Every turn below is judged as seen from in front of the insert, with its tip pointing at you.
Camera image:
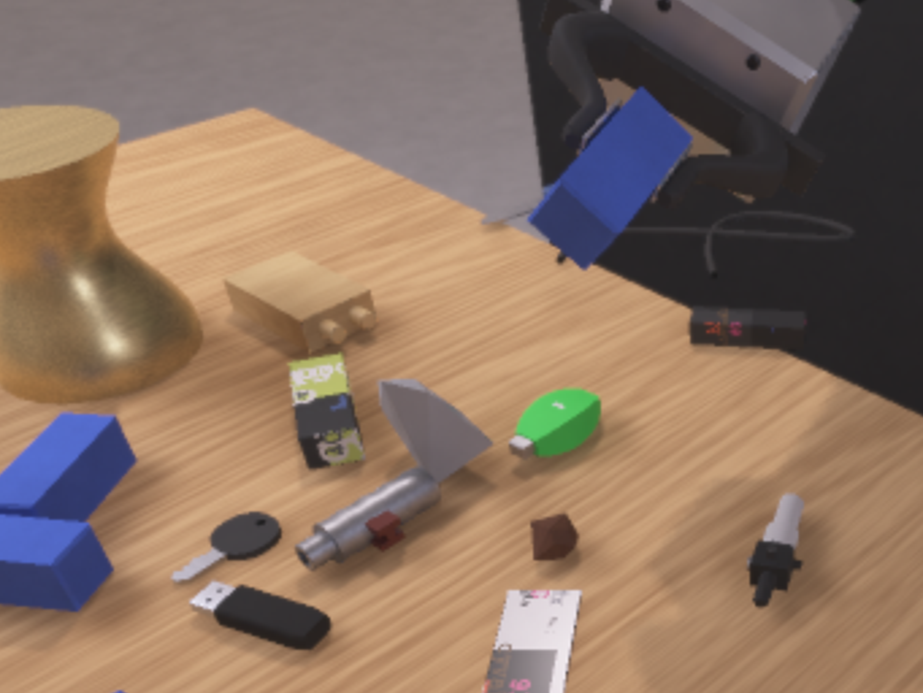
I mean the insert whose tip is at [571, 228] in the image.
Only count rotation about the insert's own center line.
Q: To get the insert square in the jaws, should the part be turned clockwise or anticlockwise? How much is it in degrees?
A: 15° anticlockwise
